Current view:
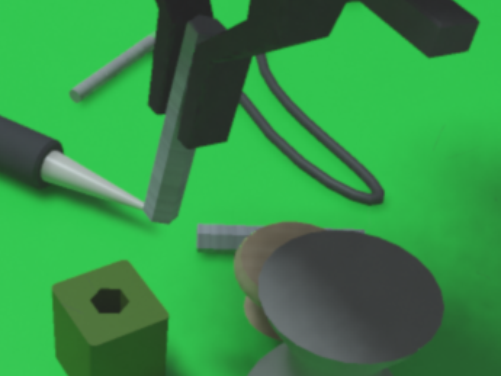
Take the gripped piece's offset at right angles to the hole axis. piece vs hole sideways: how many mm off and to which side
11.7 mm, right
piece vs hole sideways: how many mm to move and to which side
11.7 mm, left
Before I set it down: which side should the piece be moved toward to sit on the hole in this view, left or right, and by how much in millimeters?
Left, 11.7 millimeters
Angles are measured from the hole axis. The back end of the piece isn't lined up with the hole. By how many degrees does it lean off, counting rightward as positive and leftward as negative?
+9°
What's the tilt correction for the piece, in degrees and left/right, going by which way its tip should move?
9° right
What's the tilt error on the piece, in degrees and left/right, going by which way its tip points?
9° left
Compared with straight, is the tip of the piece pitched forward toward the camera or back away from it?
The tip is pitched forward toward the camera.
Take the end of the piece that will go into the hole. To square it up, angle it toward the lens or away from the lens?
Away from the lens
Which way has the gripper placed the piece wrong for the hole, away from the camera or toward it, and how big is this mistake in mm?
Away from the camera, 6.2 mm.
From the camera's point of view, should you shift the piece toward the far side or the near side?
The near side
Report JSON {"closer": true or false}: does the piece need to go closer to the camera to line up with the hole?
{"closer": true}
